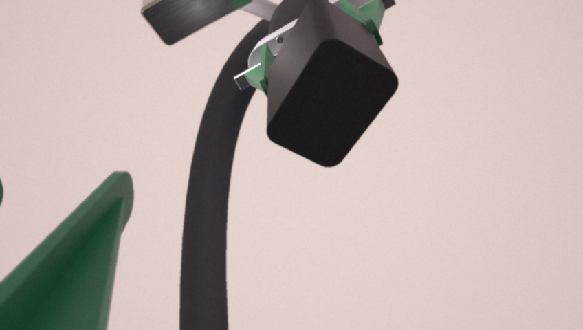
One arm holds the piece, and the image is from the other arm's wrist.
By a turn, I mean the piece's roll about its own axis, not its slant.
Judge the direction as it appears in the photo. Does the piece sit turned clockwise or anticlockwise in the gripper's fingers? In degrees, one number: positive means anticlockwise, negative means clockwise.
+31

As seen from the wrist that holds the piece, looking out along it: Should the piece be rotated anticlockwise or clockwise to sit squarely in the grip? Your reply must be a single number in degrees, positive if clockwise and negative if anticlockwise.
-31

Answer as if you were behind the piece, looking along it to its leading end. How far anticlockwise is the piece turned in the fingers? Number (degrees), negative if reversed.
-31
